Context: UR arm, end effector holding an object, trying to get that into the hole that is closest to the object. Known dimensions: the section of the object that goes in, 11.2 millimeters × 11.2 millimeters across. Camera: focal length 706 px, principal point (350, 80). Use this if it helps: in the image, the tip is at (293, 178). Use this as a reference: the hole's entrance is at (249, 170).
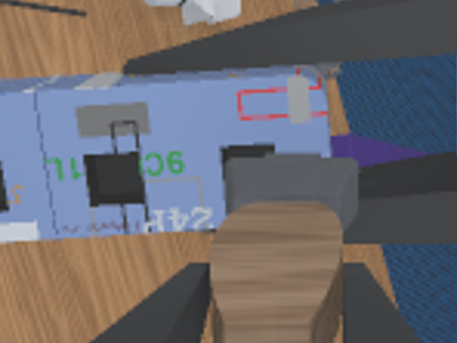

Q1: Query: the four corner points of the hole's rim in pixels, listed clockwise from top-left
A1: (220, 147), (273, 144), (278, 194), (225, 197)
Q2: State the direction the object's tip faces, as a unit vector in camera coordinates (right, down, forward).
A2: [-0.02, -0.22, 0.98]
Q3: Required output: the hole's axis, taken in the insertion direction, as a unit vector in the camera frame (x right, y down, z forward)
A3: [-0.02, -0.22, 0.98]
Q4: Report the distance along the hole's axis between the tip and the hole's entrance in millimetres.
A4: 9.9 mm
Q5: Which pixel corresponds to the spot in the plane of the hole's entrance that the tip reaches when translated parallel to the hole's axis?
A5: (295, 162)
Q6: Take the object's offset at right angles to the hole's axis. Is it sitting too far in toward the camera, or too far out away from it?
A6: Too far in toward the camera
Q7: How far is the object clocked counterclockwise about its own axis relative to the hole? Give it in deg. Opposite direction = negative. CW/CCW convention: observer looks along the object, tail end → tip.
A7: -4
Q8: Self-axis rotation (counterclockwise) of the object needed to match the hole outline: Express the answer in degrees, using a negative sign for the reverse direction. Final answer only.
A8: 4
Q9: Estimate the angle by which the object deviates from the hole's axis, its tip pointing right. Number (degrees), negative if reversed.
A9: 0
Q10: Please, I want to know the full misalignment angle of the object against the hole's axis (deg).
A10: 0°
